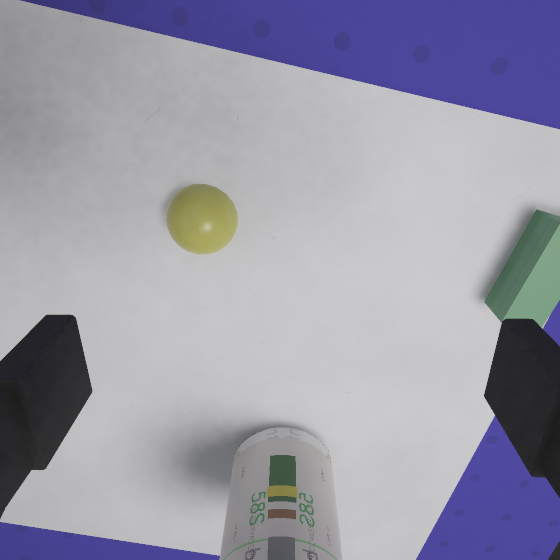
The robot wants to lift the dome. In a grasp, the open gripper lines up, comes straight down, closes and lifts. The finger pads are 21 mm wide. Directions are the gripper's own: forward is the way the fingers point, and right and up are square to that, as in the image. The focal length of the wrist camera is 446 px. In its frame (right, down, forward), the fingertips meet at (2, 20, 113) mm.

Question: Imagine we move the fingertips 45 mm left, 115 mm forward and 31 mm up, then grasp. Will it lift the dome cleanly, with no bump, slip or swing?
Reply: No

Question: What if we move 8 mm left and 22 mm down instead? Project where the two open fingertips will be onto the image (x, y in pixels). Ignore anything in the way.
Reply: (72, 421) and (446, 425)

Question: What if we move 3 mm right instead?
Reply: (98, 355) and (504, 359)
